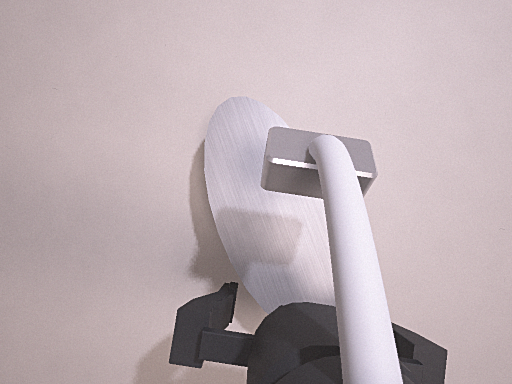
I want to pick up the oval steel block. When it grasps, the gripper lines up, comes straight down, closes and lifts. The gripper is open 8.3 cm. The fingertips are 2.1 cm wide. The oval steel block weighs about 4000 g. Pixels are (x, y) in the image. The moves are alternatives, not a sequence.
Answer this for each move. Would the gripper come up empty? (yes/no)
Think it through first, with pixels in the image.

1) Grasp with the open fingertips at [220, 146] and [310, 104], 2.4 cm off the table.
Way in: a finger hits the oval steel block at [223, 154].
Answer: yes

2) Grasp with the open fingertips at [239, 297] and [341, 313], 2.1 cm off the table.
Way in: clear.
The fingers overlap it by 2.0 cm from their tips.
They meet a corner or a slope.
That's too steep for friction to hold.
Answer: yes
